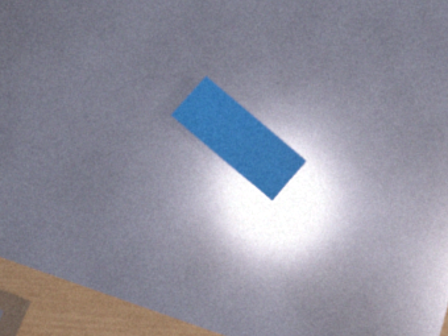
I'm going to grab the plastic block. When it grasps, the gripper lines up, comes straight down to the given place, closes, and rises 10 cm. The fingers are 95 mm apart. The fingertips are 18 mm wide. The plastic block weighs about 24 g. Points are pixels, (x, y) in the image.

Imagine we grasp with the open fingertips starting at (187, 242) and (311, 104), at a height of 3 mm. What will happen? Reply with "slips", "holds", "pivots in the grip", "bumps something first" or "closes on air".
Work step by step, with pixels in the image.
Way in: clear.
The fingers overlap it by 12 mm from their tips.
Width at the pads: 27 mm
Once gripped, the pads press on it head-on.
Weight: about 24 g
Center of mass: (239, 139), 15 mm horizontally from the middle of where it's gripped
The pads can hold that.
Answer: holds
